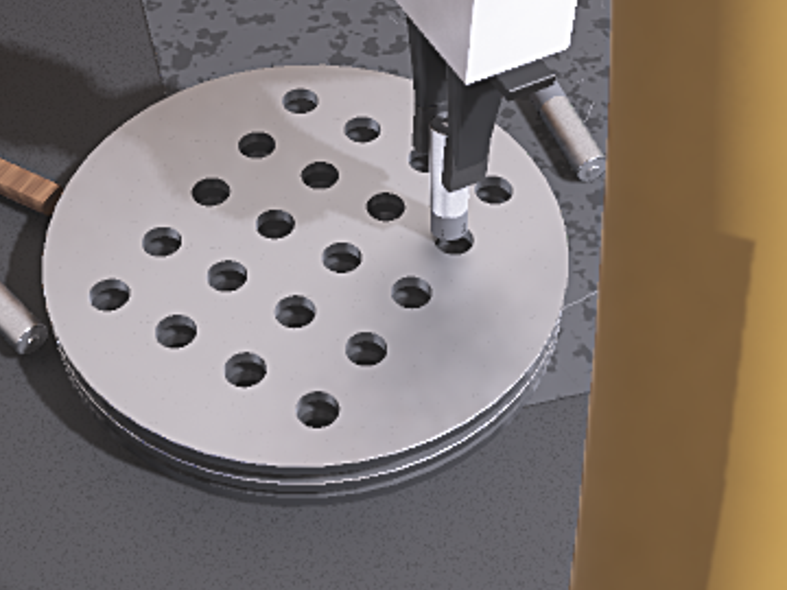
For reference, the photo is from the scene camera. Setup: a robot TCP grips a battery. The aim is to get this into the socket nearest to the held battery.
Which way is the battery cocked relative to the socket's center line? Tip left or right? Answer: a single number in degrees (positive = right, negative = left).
3

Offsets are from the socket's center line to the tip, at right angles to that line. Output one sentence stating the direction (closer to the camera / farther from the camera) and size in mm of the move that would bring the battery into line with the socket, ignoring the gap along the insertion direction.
Move it 4.7 mm closer to the camera.

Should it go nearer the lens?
Yes

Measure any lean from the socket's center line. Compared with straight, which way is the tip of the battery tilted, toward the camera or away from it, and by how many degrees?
Toward the camera, 6°

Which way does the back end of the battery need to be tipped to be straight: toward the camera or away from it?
The back end needs to be tipped toward the camera.
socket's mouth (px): (453, 239)
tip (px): (448, 228)
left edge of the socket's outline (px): (434, 237)
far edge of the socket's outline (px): (455, 224)
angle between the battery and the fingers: 7°
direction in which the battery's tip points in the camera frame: [0.03, 0.71, 0.71]
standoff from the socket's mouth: 2.8 mm
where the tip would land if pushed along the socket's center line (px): (448, 231)
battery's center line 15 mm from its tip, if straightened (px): (450, 207)
